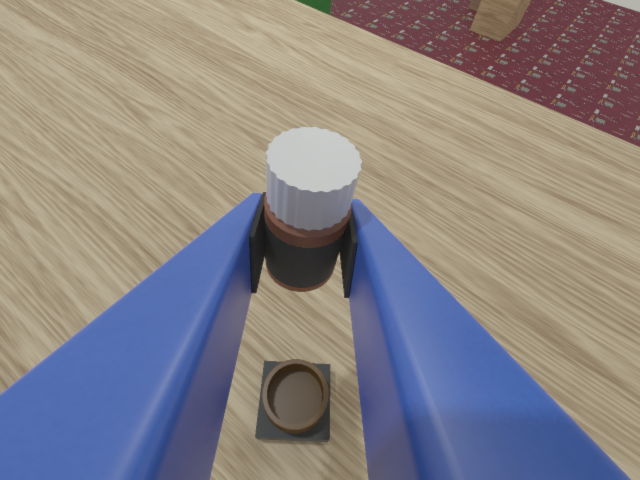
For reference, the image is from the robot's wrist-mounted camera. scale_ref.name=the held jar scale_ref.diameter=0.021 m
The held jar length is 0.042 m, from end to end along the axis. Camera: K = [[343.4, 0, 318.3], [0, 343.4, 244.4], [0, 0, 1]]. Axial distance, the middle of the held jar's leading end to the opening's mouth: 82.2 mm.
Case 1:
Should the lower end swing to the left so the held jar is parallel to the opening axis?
No
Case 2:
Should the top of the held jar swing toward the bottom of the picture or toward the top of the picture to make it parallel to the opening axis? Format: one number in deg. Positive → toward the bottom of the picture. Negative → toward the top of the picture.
1
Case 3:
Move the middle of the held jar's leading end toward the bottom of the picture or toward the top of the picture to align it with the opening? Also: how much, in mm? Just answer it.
20.4 mm down
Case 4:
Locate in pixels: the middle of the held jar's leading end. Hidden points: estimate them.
[299, 264]
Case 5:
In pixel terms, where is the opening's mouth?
[295, 392]
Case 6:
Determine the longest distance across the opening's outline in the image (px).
61
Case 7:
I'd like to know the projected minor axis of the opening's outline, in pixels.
56
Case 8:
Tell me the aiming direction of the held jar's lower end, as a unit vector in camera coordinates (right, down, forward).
[-0.12, 0.57, 0.81]
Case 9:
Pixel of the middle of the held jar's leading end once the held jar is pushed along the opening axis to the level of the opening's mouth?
[296, 349]
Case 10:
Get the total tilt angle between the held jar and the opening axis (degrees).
3
